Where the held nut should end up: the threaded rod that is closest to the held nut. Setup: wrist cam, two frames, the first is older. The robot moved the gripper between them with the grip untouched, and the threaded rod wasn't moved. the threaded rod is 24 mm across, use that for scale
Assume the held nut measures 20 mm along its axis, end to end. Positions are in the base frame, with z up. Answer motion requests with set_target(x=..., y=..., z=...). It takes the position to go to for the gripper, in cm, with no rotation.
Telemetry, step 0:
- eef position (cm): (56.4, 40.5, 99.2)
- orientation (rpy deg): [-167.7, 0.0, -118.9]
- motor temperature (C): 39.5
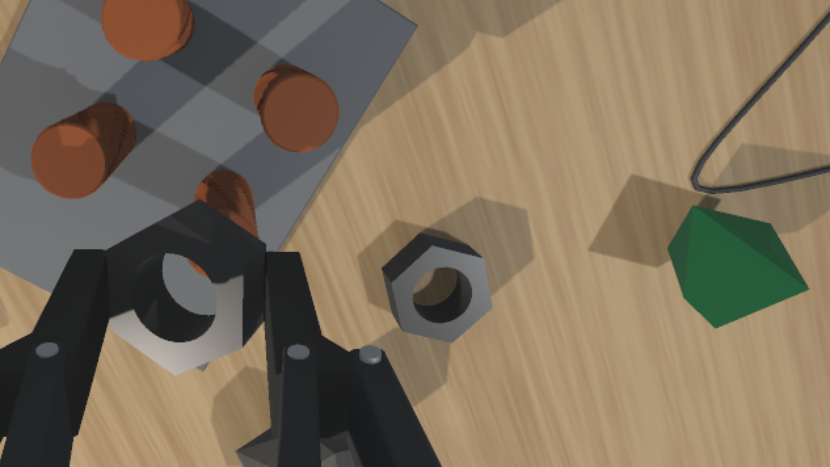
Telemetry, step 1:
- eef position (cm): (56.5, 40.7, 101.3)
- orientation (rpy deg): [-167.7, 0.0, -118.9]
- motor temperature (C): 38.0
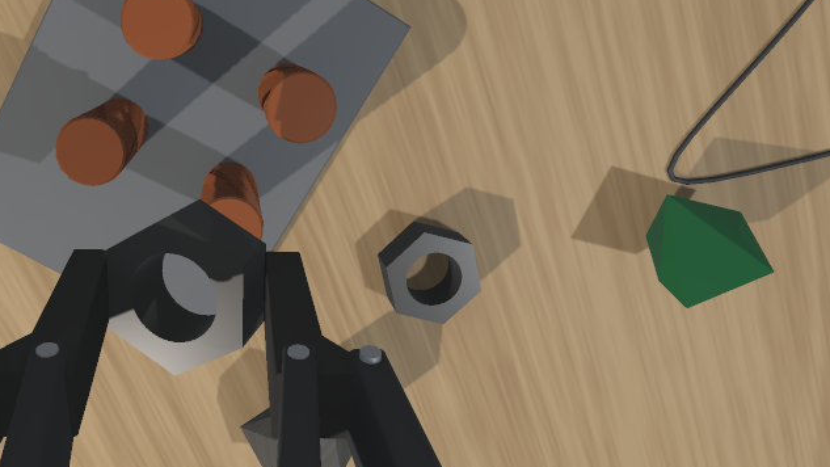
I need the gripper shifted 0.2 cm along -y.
set_target(x=56.5, y=40.5, z=101.3)

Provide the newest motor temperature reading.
38.0 C

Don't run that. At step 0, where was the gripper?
(56.4, 40.5, 99.2)
